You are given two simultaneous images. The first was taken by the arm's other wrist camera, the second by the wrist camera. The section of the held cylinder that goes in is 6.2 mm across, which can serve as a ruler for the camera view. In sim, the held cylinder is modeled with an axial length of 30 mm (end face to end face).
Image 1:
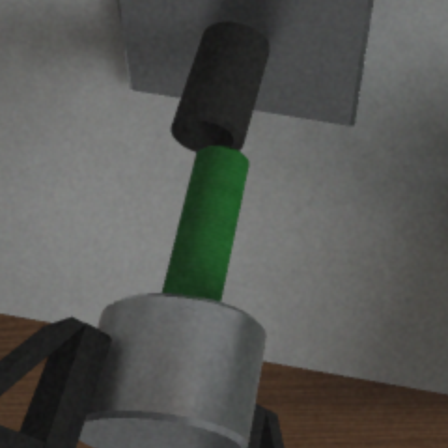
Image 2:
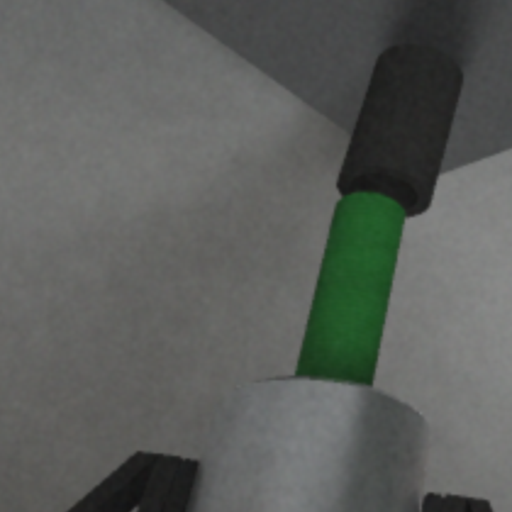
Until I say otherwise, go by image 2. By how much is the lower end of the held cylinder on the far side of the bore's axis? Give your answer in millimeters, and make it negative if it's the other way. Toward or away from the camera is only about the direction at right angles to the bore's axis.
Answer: -4

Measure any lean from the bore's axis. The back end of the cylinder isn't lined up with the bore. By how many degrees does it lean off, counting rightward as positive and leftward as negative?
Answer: +4°

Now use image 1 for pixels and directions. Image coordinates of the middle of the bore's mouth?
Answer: [207, 136]

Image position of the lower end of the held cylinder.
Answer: [223, 156]

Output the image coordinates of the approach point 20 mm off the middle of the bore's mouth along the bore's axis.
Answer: [158, 295]

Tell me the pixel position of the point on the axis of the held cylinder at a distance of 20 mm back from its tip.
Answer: [183, 331]

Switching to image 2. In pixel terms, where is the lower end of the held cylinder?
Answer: [371, 207]

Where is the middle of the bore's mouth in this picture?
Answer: [384, 192]

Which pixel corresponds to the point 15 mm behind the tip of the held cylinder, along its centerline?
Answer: [336, 368]

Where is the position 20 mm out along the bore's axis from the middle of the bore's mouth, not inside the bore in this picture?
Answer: [323, 398]

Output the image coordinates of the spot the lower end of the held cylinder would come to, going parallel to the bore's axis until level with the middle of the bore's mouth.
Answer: [383, 167]

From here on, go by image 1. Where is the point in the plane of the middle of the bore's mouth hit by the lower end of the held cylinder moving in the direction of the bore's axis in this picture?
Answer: [232, 126]

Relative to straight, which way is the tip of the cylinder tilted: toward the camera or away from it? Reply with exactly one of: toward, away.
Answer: toward

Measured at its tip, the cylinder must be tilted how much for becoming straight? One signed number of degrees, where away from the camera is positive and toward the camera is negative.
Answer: +2°
